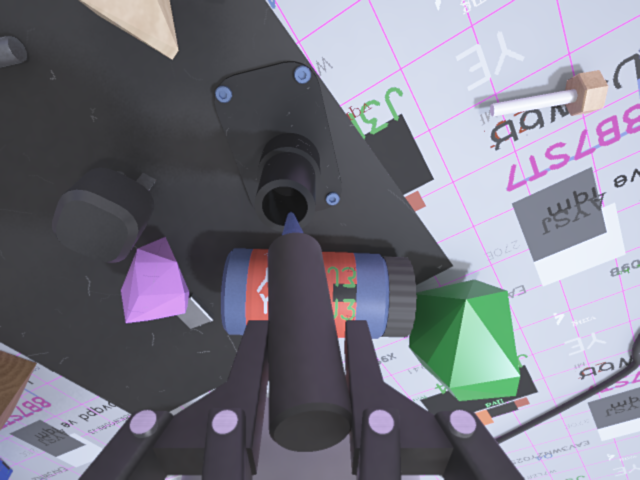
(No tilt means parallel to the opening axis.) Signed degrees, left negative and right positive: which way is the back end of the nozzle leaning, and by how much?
+5.9°
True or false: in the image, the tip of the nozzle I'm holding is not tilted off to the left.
False
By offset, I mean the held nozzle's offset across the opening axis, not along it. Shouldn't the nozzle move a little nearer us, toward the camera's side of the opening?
Yes
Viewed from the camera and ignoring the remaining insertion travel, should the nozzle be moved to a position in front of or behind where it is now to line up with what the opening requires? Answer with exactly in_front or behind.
in_front
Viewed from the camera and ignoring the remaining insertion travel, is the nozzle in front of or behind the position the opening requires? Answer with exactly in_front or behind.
behind
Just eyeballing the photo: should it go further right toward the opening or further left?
It should go further left.
